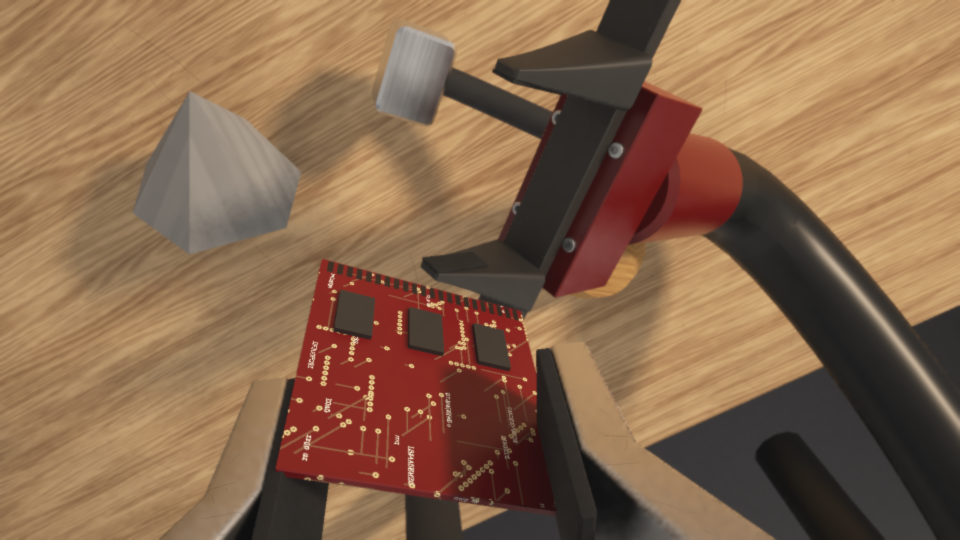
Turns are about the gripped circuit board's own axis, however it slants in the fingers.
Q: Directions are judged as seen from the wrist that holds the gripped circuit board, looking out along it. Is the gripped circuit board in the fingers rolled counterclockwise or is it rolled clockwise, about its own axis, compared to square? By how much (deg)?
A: Clockwise, 26°
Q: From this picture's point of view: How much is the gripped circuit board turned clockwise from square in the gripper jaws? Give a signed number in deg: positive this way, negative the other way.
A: 26
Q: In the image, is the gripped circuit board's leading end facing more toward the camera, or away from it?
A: Away
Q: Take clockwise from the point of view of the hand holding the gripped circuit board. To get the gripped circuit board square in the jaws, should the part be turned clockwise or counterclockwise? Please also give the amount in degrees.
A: Counterclockwise, 26°
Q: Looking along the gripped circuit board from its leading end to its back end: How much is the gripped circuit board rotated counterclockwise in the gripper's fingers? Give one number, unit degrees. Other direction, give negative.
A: 26
